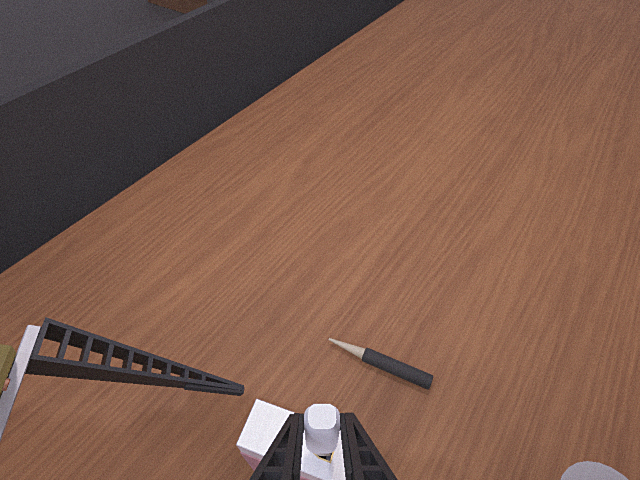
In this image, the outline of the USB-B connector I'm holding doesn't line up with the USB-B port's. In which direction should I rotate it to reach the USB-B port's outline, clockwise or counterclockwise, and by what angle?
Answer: Clockwise, 20°.
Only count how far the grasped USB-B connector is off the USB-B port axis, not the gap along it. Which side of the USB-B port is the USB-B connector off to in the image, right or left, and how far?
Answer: Left, 1.3 mm
